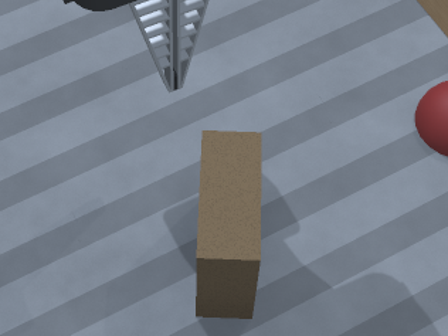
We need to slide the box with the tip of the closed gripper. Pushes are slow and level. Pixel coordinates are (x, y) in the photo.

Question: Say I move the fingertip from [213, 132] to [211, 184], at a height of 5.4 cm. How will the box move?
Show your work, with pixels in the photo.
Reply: In the photo, it goes mostly down.
The center of mass is at [227, 227]. Projected to the push's height, it's at [228, 220].
The push's line passes left of the center of mass.
Pushing down, left of the center of mass, turns it counterclockwise.
Answer: It slides, and turns counterclockwise by about 15° (seen from above).
